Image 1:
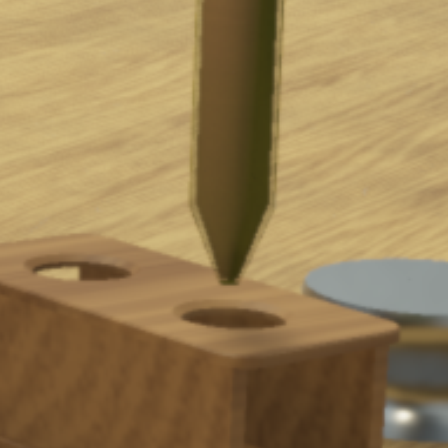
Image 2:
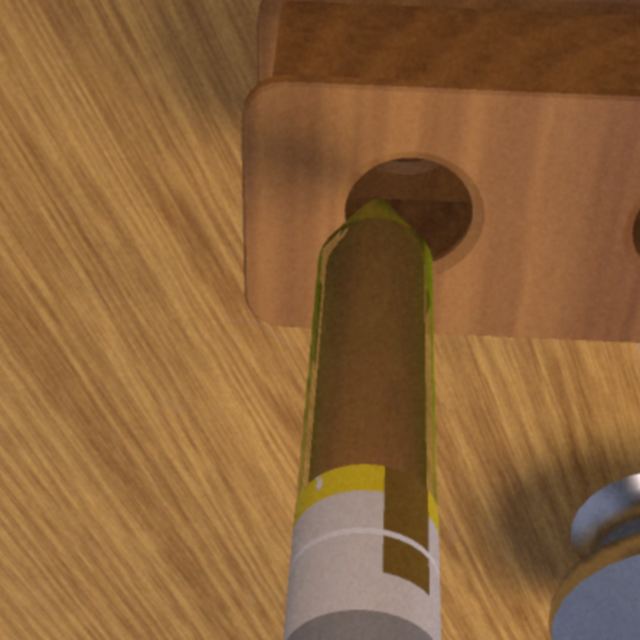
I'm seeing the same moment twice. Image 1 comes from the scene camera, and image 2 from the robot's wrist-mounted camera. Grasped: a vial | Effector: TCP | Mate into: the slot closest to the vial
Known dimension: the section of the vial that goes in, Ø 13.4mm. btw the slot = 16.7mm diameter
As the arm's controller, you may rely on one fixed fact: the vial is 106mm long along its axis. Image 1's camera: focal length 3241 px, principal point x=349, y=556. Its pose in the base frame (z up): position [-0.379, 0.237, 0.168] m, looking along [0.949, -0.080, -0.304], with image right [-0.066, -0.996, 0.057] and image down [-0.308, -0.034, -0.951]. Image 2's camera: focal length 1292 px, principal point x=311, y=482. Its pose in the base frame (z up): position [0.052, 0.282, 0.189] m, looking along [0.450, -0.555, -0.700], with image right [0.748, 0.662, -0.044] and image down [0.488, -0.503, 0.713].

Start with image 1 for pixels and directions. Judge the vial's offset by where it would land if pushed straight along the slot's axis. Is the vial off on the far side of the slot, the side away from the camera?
No
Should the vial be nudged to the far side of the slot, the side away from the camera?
Yes
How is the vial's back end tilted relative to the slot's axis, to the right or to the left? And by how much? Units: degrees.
0 deg
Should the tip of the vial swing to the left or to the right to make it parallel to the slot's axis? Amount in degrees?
0 deg
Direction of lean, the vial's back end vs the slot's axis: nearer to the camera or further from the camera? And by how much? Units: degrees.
1 deg nearer
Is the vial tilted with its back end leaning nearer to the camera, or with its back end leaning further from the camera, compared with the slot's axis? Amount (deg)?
1 deg nearer
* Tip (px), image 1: x=229, y=283
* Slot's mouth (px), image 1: x=233, y=313
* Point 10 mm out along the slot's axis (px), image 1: x=236, y=251
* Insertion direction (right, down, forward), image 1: [-0.06, 0.95, 0.30]
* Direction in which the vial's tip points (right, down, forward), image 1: [-0.05, 0.94, 0.33]
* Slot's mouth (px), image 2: x=408, y=218
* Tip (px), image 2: x=376, y=210
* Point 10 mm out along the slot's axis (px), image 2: x=409, y=264
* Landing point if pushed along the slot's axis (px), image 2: x=377, y=181
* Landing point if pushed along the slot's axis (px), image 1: x=227, y=323
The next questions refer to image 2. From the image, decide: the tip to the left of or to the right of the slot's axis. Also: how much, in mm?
4 mm left
